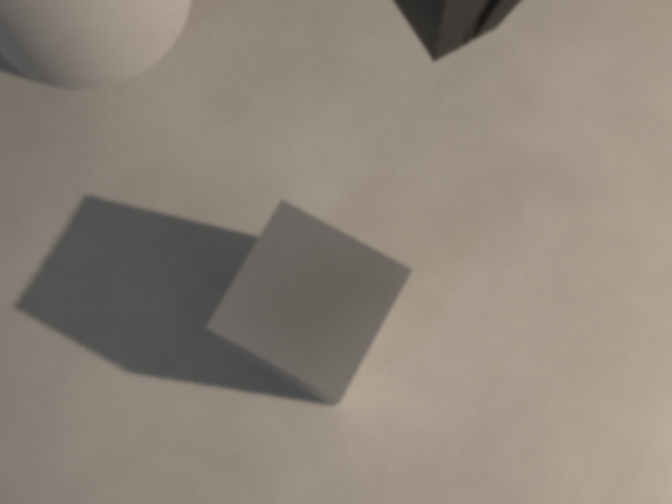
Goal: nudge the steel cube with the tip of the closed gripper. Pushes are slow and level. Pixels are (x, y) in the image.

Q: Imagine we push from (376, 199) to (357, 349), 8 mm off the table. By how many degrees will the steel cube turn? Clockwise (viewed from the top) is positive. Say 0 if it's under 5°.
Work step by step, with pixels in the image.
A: In the image, it goes mostly down.
The center of mass is at (309, 312). Projected to the push's height, it's at (309, 319).
The push's line passes right of the center of mass.
Pushing down, right of the center of mass, turns it clockwise.
Answer: 34
